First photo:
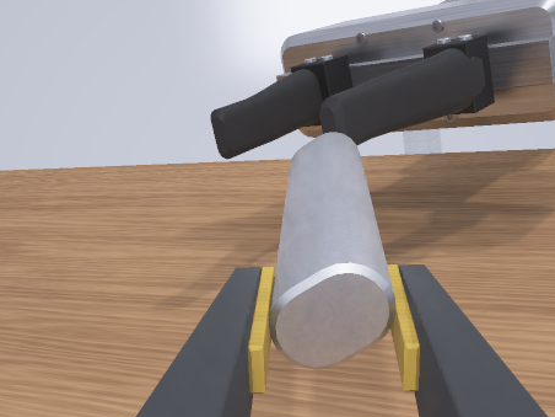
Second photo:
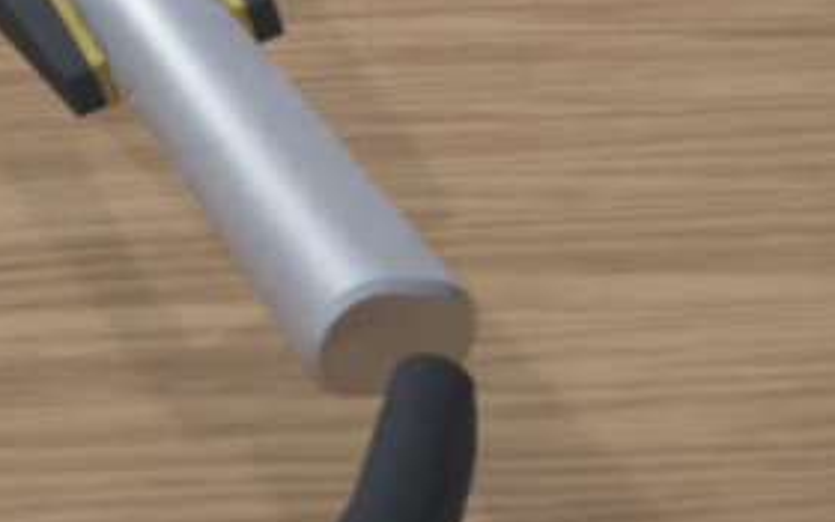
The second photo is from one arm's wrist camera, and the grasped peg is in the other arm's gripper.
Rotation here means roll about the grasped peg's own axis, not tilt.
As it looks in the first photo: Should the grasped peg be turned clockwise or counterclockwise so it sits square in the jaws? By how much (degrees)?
clockwise, 31.7 degrees
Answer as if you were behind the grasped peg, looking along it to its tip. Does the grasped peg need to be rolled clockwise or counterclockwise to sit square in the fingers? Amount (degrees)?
clockwise, 31.7 degrees
